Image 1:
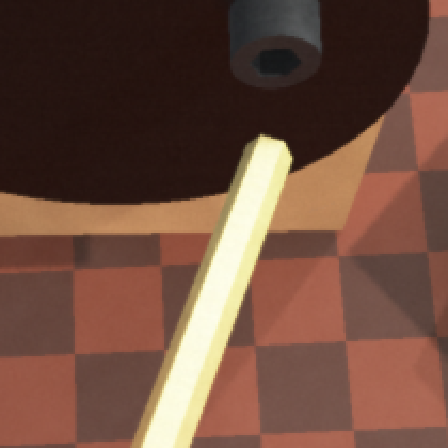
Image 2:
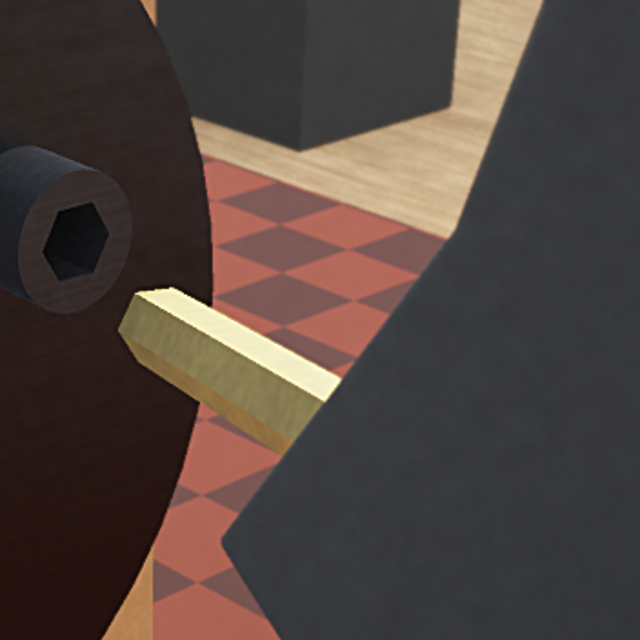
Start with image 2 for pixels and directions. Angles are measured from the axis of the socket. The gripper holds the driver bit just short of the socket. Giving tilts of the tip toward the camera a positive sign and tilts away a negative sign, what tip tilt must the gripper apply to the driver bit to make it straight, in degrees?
+21°
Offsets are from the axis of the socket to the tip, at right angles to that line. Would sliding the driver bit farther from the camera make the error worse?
Yes
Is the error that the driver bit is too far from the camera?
Yes
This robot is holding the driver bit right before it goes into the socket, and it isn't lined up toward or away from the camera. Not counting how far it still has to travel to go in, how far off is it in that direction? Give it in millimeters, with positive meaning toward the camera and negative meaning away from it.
-1 mm
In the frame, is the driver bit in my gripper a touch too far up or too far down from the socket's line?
down
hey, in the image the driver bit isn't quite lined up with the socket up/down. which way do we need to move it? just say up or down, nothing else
up
